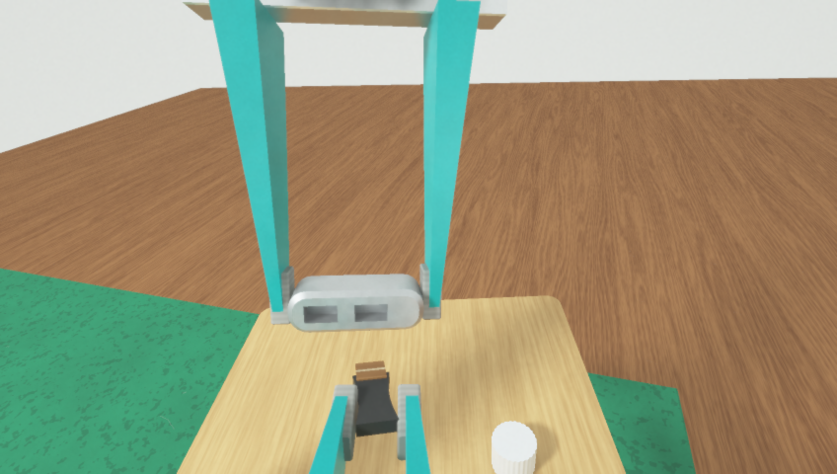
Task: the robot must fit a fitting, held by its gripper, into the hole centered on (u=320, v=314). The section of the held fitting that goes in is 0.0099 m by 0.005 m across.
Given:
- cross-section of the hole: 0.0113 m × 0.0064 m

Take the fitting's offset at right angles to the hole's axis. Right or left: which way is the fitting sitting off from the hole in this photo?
right
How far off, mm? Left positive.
-19.0 mm
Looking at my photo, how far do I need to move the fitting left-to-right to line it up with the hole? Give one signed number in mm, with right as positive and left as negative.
-19.0 mm
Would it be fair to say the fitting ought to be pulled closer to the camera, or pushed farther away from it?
pulled
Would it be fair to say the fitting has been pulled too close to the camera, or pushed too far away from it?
pushed
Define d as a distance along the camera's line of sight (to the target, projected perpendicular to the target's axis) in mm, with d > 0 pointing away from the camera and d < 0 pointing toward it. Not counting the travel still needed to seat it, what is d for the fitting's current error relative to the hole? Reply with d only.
16.9
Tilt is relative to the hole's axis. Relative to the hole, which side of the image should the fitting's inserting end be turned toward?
Right
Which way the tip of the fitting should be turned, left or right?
It should be turned to the right.
